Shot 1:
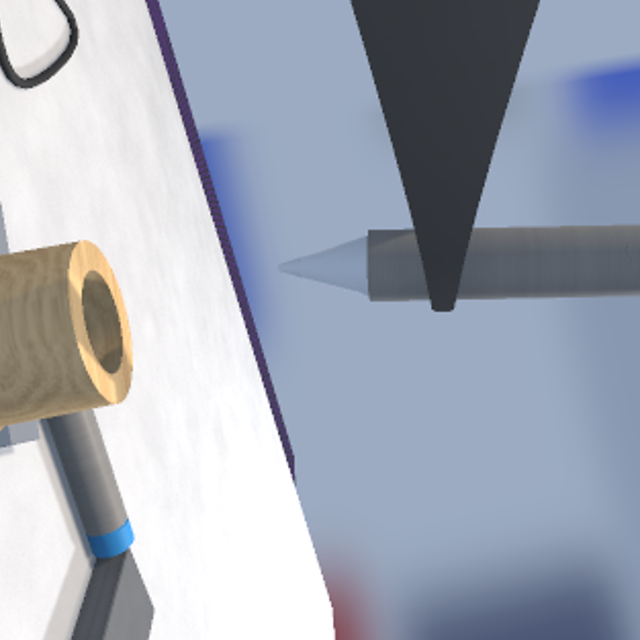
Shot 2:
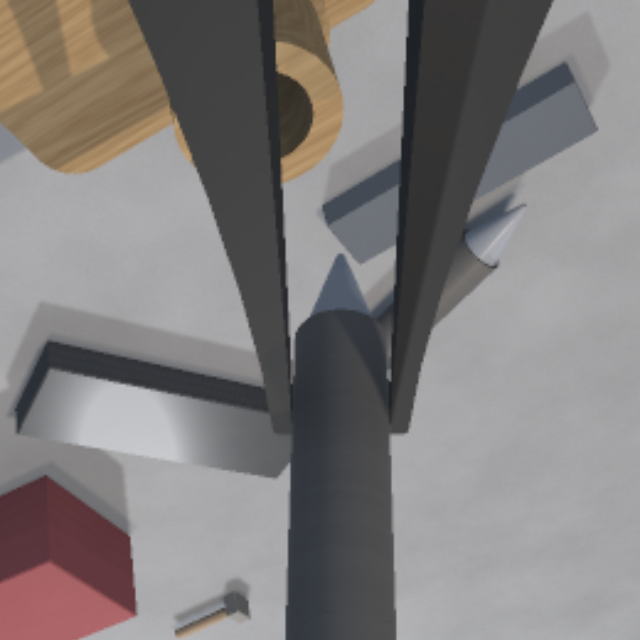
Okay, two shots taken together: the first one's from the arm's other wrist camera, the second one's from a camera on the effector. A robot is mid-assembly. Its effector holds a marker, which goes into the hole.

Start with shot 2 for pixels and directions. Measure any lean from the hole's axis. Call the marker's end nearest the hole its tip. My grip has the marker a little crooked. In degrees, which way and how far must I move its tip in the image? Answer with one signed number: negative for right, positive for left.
10.9°
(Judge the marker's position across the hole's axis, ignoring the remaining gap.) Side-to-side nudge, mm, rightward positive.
-8 mm
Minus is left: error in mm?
8 mm
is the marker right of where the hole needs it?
yes
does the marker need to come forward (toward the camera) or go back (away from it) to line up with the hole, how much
forward, 6 mm
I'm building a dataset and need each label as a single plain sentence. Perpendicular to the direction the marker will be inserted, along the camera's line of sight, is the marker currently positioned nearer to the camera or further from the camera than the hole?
It is positioned further from the camera.
